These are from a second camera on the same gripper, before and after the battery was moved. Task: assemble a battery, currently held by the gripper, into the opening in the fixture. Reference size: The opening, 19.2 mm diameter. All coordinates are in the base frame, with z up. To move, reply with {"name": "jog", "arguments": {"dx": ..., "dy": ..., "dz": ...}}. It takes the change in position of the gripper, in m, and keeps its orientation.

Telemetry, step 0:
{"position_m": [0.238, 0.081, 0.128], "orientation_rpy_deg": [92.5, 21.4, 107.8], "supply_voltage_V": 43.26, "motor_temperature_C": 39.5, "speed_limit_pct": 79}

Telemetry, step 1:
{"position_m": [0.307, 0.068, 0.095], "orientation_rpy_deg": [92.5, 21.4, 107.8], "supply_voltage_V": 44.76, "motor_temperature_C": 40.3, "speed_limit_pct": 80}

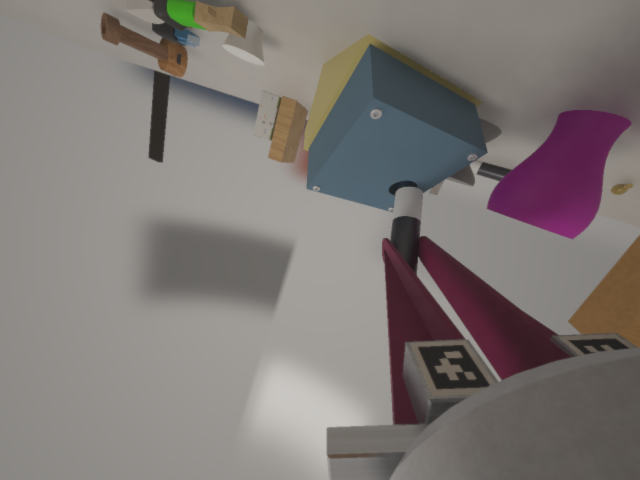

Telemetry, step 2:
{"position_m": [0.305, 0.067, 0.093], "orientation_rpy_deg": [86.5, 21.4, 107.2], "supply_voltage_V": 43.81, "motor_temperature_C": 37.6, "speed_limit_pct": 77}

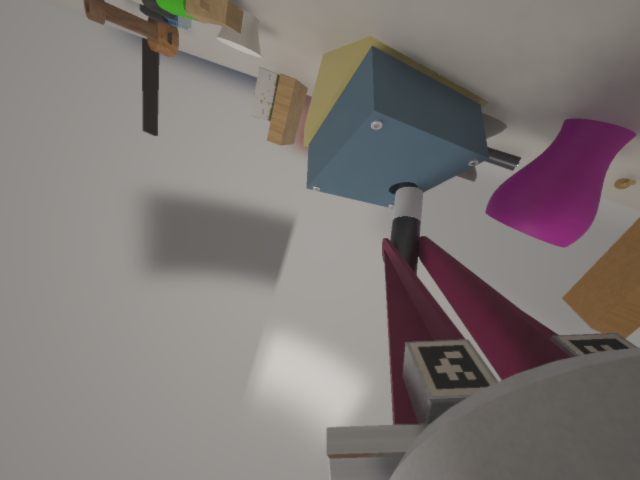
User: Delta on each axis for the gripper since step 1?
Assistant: [-0.002, -0.001, -0.002]
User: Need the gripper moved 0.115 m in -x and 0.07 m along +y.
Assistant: {"name": "jog", "arguments": {"dx": -0.115, "dy": 0.070, "dz": 0.000}}
